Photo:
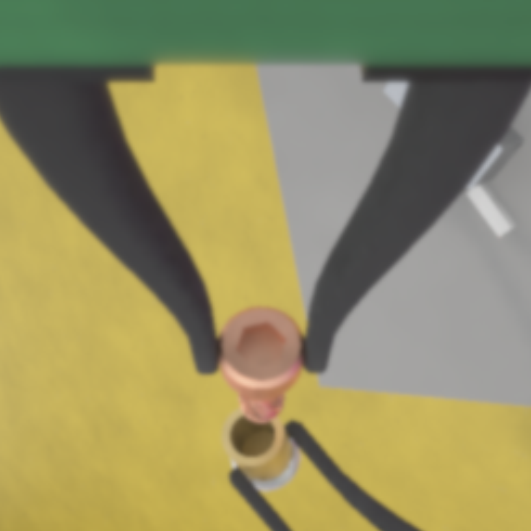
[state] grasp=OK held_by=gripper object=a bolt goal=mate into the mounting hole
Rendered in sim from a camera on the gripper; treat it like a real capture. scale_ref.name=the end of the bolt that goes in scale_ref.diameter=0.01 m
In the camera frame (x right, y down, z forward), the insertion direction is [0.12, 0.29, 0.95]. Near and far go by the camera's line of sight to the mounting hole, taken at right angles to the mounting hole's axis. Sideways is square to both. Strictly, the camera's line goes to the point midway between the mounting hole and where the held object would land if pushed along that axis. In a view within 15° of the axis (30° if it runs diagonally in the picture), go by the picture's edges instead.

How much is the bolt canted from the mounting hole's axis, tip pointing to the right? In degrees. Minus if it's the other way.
-7
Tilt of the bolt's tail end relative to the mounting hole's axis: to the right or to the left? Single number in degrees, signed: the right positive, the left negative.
7
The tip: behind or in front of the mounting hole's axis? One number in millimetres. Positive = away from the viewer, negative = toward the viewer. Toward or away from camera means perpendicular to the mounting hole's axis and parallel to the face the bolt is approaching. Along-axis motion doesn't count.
1.4
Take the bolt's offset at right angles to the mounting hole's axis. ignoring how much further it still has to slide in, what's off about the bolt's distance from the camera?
it's too far
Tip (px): (261, 401)
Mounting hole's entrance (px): (252, 434)
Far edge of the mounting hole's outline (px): (241, 415)
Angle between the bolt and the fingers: 0 degrees
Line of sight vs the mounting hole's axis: 16 degrees
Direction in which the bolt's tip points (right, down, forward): [-0.01, 0.30, 0.95]
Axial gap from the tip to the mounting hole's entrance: 14.2 mm
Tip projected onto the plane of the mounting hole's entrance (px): (270, 418)
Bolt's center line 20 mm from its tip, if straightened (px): (247, 371)
